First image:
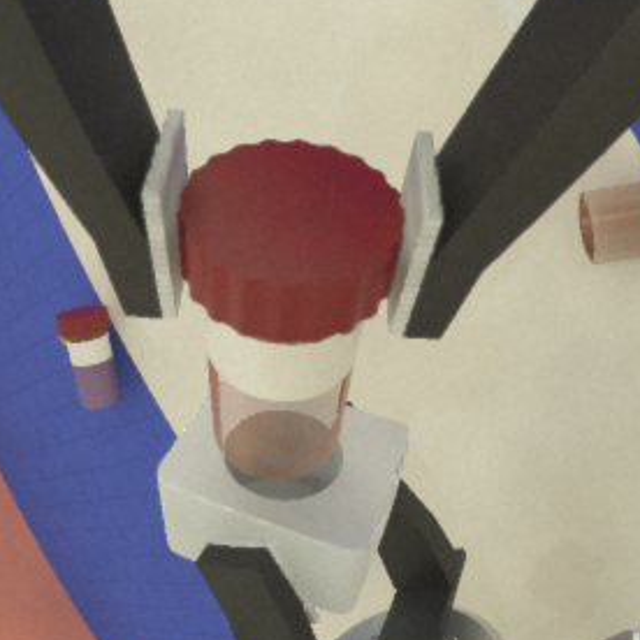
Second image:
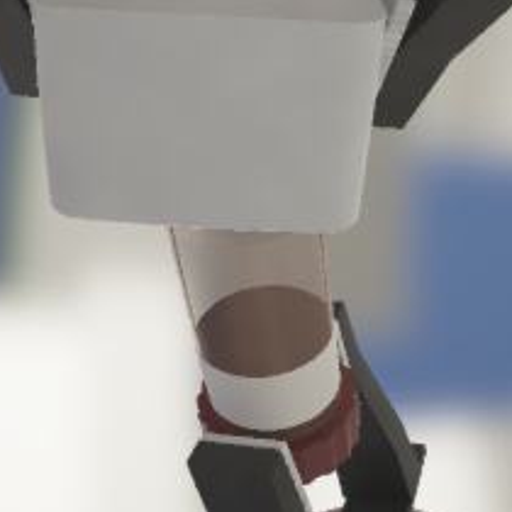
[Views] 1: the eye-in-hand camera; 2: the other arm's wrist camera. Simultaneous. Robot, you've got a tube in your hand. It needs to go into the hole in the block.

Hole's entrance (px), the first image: (283, 452)
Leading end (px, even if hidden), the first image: (276, 426)
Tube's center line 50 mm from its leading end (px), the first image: (287, 266)
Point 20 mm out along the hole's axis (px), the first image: (287, 394)
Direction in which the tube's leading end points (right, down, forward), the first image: [-0.14, 0.72, 0.68]
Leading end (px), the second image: (241, 197)
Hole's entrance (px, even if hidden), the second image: (216, 131)
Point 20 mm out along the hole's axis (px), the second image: (214, 226)
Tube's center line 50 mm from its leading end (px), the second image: (275, 390)
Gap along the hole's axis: 13.6 mm
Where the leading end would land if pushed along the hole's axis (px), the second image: (244, 131)
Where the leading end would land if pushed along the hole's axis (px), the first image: (274, 465)
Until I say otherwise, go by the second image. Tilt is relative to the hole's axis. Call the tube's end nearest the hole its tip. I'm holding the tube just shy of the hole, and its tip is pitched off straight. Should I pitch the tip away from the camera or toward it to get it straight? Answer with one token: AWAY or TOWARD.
TOWARD
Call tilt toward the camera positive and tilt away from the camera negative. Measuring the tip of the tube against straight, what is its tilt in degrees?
-4.0°
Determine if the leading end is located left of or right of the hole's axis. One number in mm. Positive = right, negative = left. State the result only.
4.7
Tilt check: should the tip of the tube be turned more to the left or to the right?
right
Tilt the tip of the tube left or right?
Right
